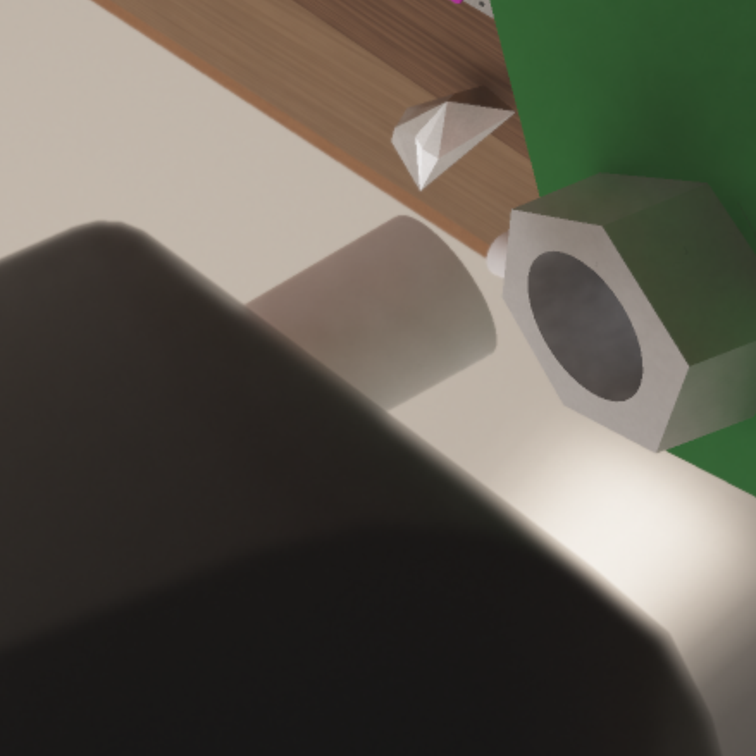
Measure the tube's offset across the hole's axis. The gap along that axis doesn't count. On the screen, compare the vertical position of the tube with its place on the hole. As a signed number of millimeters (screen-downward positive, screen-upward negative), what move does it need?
+12 mm

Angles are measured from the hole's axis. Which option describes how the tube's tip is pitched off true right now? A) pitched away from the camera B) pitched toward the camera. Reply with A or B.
B

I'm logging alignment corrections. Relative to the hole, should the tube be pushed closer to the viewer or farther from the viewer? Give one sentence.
It should be pushed farther from the viewer.

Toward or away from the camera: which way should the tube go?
Away from the camera

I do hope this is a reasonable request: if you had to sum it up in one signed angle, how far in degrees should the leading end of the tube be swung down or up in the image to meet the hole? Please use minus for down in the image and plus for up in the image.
-8°
